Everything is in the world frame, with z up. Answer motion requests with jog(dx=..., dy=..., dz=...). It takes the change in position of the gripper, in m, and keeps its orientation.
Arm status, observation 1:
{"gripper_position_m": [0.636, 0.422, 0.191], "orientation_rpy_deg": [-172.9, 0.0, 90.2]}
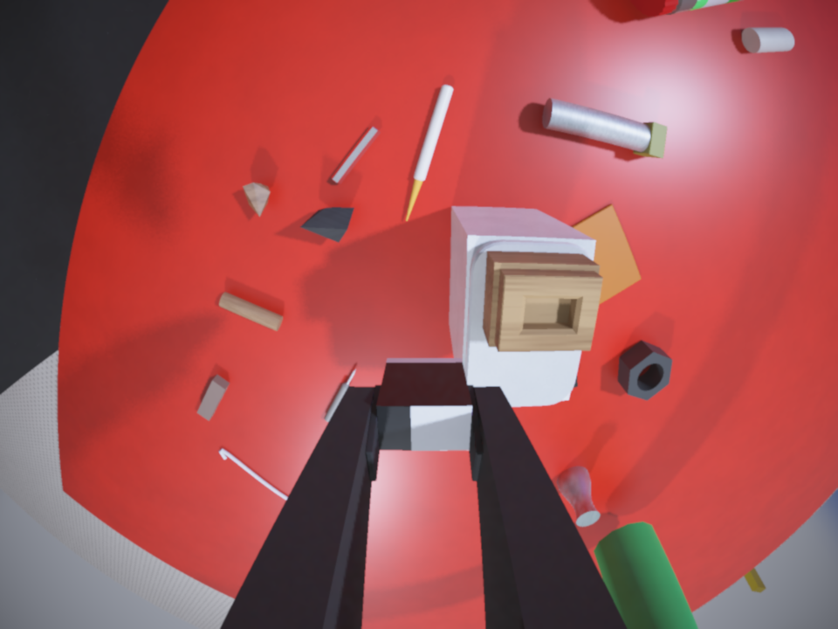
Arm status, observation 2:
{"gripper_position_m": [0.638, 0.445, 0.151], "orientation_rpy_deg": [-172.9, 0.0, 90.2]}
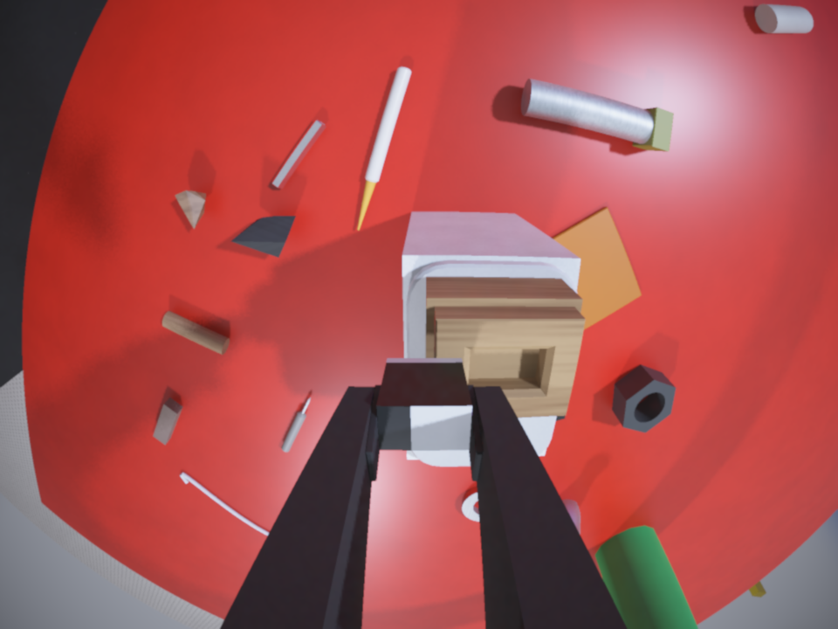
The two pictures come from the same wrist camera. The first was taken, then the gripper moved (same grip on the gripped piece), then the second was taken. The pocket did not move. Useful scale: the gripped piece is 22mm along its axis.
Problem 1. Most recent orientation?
[-172.9, 0.0, 90.2]

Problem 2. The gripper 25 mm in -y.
jog(dx=0.000, dy=-0.025, dz=0.000)
